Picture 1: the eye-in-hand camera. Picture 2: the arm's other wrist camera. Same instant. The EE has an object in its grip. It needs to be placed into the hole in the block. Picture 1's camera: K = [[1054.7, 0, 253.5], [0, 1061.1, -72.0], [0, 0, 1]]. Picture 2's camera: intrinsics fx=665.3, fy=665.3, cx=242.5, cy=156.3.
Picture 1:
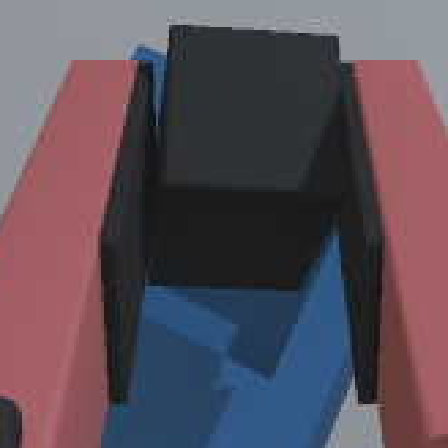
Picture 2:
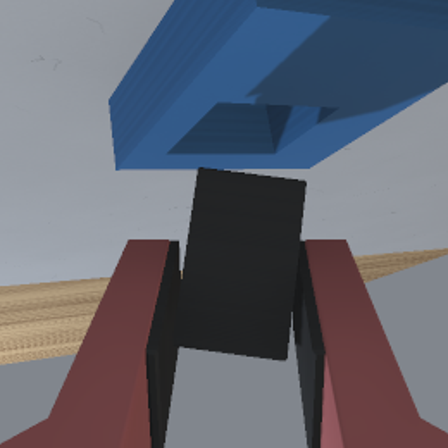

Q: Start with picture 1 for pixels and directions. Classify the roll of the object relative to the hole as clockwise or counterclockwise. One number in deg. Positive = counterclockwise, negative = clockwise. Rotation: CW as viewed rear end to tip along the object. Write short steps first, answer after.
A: Across its tip, its midline runs from [151, 211] to [297, 218]
Matched to the hole, that would run from [161, 180] to [291, 250]
So it's rolled about 27° counterclockwise
Answer: 27
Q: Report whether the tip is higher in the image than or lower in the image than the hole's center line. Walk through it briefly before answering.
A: Tip at [225, 214], hole at [229, 249]
Gap along the axis ≈ 9.0 mm
Pushed straight in, it lands at [237, 235]
Its miss has a component of 13.4 px up in the image
Scale that way ≈ 7.89 px/mm
Offset = 13.4 / 7.89 = 1.7 mm
Answer: higher
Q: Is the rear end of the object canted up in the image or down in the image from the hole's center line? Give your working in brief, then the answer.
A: Tip at [225, 214]
20 mm back along its center line: [245, 142]
If it were straight, that would be at [191, 158]
The difference has a component of 15.8 px up in the image
At about 9.11 px/mm, that's 15.8 / 9.11 = 1.7 mm
Its rear end leans asin(1.7 / 20) = 5° that way, so its tip points down in the image
Answer: up
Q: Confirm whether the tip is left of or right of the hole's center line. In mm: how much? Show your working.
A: Tip at [225, 214], hole at [229, 249]
Gap along the axis ≈ 9.0 mm
Pushed straight in, it lands at [237, 235]
Its miss has a component of 8.3 px right
Scale that way ≈ 7.69 px/mm
Offset = 8.3 / 7.69 = 1.1 mm
Answer: right, 1.1 mm
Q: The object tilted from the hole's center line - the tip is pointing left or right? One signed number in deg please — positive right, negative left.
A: -16
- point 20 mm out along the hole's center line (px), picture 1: [197, 201]
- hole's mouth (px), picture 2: [249, 131]
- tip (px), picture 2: [251, 183]
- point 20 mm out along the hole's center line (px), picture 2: [268, 241]
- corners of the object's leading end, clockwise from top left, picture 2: [198, 166], [307, 180], [298, 198], [204, 186]
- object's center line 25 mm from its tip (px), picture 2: [232, 328]
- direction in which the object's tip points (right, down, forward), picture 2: [0.13, -0.97, 0.22]
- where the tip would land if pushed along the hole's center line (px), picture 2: [243, 135]
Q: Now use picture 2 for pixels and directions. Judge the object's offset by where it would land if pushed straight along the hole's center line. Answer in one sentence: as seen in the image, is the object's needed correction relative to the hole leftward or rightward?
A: Its needed correction is rightward.
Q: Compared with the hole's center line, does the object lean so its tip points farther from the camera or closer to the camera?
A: closer
